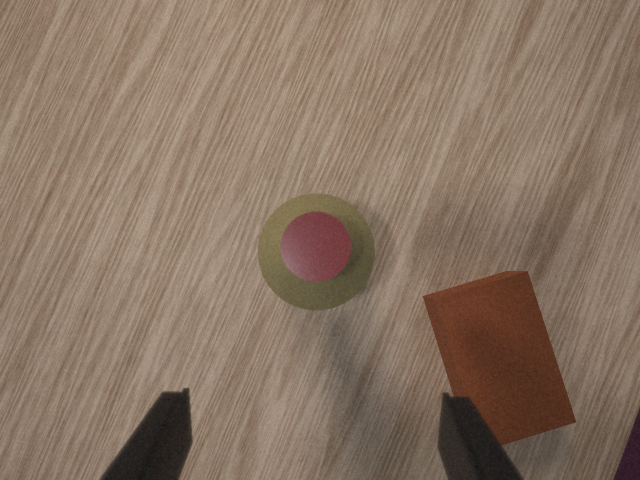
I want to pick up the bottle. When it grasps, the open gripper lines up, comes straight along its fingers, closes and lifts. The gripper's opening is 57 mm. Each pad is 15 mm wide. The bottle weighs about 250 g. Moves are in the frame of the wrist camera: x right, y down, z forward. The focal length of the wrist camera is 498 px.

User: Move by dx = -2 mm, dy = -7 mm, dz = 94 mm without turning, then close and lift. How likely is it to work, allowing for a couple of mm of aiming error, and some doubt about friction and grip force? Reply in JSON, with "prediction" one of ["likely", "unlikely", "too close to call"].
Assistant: {"prediction": "unlikely"}

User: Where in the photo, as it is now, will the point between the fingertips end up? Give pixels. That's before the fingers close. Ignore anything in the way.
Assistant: (313, 321)
